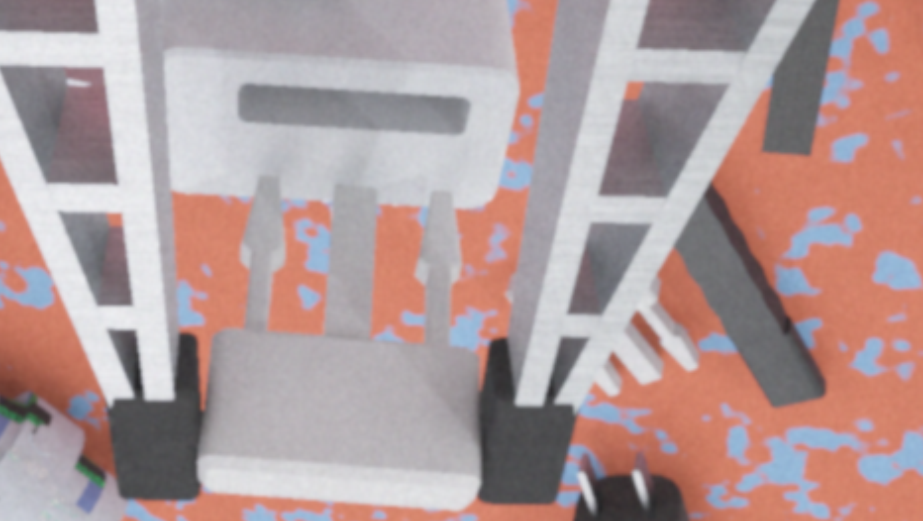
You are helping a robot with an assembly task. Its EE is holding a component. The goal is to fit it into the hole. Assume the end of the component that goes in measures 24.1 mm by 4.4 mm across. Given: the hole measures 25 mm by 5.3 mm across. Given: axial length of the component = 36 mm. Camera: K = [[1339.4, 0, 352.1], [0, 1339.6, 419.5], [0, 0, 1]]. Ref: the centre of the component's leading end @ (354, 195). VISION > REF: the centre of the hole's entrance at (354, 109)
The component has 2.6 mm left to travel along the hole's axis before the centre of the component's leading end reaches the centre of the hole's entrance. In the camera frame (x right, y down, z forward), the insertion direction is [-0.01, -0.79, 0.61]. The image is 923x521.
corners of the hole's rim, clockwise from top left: (238, 82), (472, 97), (464, 136), (237, 122)
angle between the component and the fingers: 105 degrees
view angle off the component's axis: 53 degrees
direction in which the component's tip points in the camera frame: [0.05, -0.89, 0.46]
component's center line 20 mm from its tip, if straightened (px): (357, 328)
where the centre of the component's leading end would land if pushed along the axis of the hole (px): (354, 179)

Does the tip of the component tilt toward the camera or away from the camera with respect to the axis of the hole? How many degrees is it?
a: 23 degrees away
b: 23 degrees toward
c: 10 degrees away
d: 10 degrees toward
d

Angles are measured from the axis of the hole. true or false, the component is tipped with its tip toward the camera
true

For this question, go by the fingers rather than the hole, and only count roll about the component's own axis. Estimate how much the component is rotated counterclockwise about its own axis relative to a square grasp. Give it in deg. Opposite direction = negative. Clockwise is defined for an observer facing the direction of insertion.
-2

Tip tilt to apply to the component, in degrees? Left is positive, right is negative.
+4°

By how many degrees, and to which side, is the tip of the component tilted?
4° to the right

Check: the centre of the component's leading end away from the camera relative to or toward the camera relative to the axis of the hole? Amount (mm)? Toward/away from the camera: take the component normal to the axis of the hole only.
9.9 mm away
